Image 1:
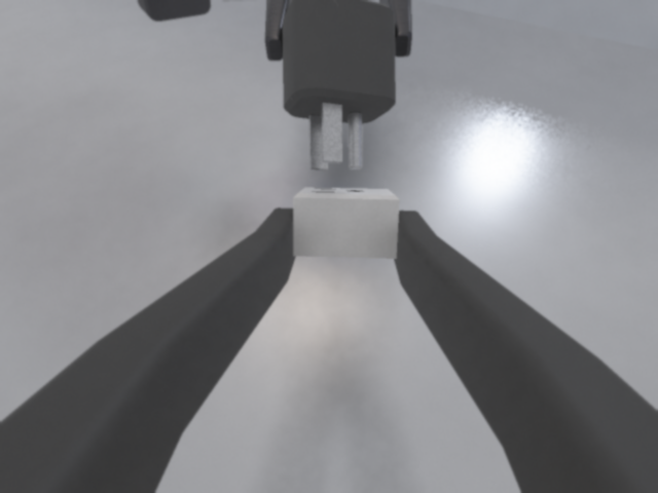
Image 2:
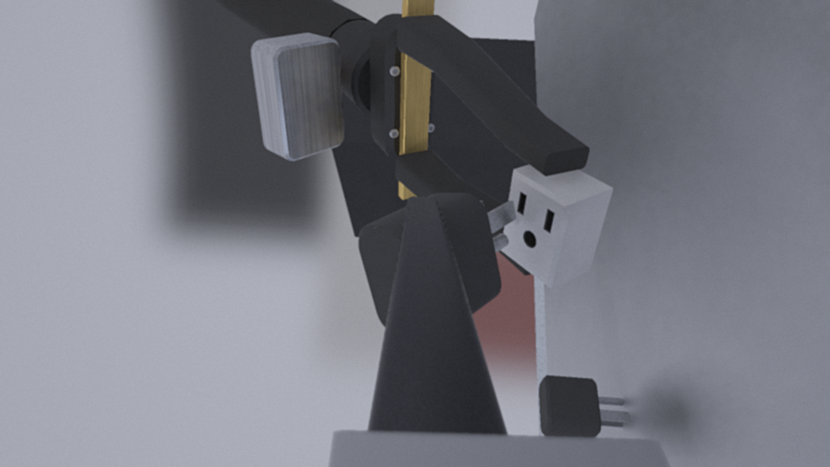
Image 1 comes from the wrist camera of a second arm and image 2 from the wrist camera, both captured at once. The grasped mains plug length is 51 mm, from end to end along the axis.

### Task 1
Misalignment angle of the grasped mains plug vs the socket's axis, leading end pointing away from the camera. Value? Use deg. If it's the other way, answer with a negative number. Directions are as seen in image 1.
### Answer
-13
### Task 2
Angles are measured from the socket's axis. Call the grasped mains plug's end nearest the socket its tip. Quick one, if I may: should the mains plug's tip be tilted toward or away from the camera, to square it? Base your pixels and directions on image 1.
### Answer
Away
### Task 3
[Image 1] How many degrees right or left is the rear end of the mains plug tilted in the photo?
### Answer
2° left.
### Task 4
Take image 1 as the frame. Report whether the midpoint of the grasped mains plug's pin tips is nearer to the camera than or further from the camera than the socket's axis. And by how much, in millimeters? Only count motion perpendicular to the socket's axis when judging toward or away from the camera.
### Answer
7 mm nearer
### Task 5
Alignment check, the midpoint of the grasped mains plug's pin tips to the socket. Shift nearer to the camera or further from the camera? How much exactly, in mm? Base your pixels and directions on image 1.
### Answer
7 mm further
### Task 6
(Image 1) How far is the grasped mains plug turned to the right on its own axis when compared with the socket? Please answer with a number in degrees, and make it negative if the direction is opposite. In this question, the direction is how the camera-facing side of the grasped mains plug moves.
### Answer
23
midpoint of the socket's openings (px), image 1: (338, 190)
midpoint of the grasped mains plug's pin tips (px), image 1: (339, 167)
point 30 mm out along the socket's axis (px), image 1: (340, 101)
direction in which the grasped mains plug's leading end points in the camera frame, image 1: [0.01, 1.00, 0.00]
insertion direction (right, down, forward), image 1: [-0.02, 0.98, 0.22]
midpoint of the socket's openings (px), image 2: (532, 225)
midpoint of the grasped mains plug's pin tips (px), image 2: (500, 223)
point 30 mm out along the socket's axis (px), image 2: (462, 252)
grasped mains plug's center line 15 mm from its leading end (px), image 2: (473, 239)
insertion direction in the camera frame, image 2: [0.83, -0.29, 0.47]
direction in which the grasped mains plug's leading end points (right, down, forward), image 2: [0.69, -0.36, 0.63]
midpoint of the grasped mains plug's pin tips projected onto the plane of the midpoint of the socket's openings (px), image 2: (518, 216)
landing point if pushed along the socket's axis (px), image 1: (339, 192)
